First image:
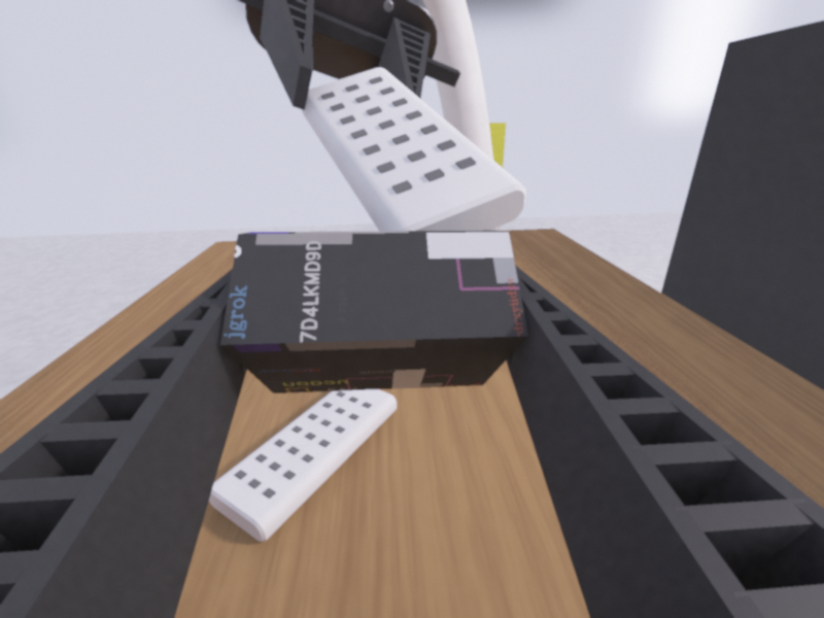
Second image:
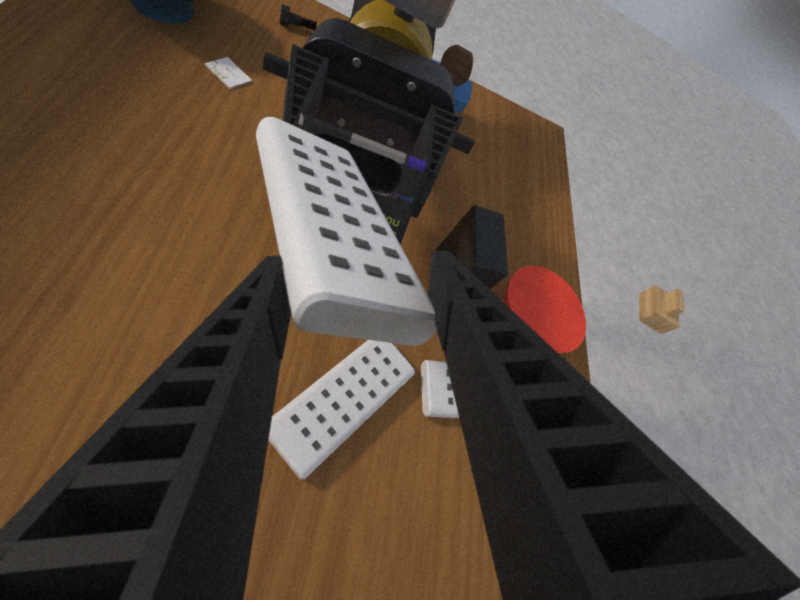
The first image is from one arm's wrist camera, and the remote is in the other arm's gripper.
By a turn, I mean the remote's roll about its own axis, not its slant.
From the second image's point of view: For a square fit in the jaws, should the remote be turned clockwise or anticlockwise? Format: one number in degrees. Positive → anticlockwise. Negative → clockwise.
30

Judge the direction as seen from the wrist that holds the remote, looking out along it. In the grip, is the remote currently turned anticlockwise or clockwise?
clockwise
